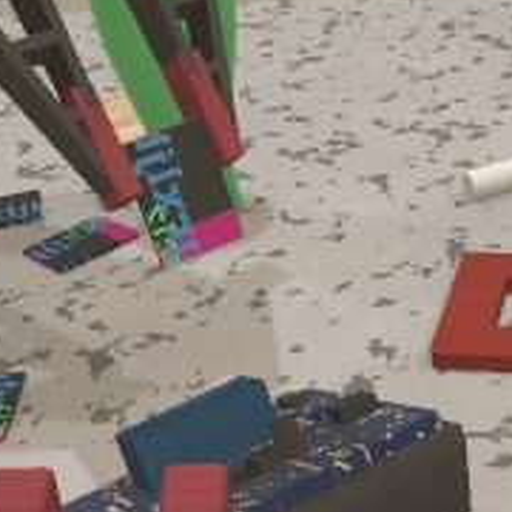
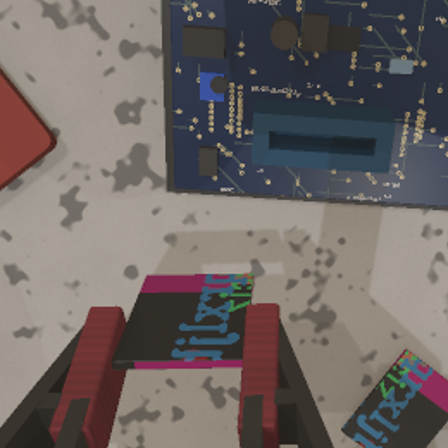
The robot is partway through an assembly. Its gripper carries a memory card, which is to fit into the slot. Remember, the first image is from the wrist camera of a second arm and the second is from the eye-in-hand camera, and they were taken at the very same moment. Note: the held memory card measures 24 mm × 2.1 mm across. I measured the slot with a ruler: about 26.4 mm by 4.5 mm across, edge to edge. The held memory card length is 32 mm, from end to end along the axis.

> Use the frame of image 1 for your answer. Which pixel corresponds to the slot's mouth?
(189, 407)
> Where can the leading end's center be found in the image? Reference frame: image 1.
(204, 253)
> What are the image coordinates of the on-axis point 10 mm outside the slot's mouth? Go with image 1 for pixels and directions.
(174, 367)
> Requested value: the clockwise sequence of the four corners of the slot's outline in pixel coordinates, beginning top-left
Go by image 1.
(136, 429), (233, 383), (240, 385), (142, 431)
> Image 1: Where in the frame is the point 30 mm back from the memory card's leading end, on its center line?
(162, 138)
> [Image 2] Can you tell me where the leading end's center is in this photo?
(200, 277)
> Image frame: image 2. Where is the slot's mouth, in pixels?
(322, 144)
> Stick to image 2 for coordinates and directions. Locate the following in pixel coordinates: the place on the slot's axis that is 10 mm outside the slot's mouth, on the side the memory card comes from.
(324, 157)
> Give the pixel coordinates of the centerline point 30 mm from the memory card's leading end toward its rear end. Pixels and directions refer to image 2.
(179, 358)
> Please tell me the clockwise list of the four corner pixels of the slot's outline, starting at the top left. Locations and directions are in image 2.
(270, 131), (376, 139), (374, 156), (269, 148)
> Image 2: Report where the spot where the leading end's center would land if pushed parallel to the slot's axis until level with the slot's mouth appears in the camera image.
(214, 224)
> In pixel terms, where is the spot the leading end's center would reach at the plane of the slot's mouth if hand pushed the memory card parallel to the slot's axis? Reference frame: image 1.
(242, 356)
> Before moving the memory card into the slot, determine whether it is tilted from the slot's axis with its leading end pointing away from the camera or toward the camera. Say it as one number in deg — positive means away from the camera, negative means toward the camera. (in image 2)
0
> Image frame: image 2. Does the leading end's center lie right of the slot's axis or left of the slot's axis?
left
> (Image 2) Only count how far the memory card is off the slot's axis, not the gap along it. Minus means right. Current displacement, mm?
25.1 mm
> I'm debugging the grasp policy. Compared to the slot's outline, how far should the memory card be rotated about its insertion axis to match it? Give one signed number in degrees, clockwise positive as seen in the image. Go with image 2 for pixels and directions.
5°
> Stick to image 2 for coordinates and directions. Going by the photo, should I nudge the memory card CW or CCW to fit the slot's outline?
Nudge it 5° CW.
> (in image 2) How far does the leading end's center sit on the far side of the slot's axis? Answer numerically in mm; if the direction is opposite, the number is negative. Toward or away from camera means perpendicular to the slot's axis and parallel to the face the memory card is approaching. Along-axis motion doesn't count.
25.3
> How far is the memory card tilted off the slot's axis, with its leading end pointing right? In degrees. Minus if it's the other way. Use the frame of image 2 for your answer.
0
